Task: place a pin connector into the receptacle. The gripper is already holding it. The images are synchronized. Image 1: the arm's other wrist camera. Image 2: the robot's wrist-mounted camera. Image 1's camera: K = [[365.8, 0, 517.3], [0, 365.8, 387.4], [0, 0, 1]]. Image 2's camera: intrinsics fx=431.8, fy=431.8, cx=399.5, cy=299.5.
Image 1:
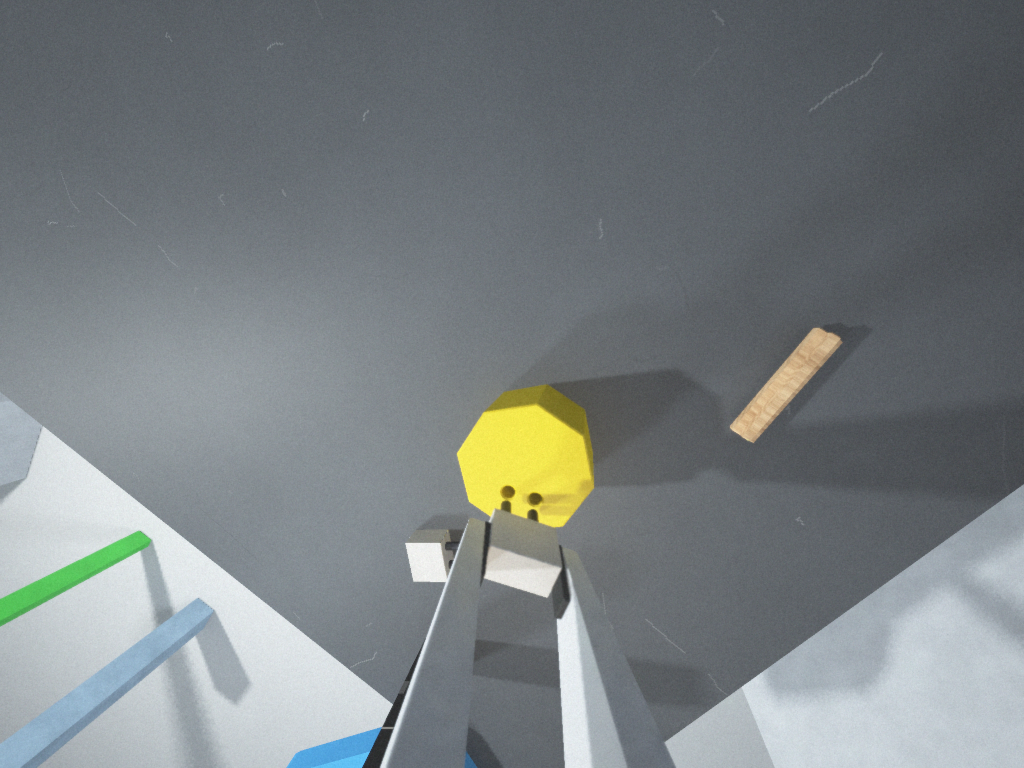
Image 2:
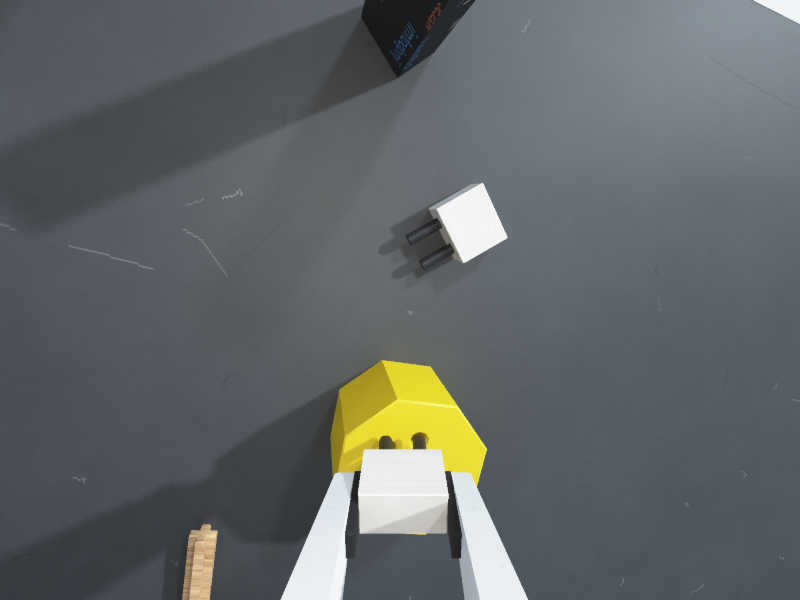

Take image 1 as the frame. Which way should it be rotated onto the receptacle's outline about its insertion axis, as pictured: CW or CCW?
CCW
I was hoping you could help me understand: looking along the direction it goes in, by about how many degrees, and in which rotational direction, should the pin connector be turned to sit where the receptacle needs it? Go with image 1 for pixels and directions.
10° counterclockwise
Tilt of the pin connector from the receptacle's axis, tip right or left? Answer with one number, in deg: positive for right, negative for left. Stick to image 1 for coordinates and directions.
-11
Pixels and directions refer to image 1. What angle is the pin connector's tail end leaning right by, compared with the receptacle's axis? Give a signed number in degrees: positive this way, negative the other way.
+11
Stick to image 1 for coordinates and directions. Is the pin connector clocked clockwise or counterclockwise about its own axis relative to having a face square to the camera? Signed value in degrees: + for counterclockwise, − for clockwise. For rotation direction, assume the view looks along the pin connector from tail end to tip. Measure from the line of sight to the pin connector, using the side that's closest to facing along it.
-21
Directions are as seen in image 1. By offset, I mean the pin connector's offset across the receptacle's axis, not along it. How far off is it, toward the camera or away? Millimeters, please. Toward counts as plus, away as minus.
-4 mm
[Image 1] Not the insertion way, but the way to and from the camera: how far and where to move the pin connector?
4 mm closer to the camera
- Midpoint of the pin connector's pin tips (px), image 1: (519, 509)
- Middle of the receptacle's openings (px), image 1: (521, 496)
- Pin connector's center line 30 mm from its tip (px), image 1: (519, 559)
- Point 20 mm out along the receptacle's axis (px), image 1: (512, 521)
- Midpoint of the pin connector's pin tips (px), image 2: (402, 441)
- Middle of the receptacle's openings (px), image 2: (403, 445)
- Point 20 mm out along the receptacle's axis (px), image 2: (415, 478)
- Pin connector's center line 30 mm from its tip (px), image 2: (402, 499)
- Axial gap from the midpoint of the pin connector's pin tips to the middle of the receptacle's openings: 4 mm
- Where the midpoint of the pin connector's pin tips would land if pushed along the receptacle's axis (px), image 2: (400, 435)
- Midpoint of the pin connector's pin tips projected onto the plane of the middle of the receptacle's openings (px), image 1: (520, 504)
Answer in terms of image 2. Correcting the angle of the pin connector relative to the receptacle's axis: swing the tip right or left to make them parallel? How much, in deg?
Left, 11°
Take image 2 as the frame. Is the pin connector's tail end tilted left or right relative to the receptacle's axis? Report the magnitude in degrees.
Left, 11°
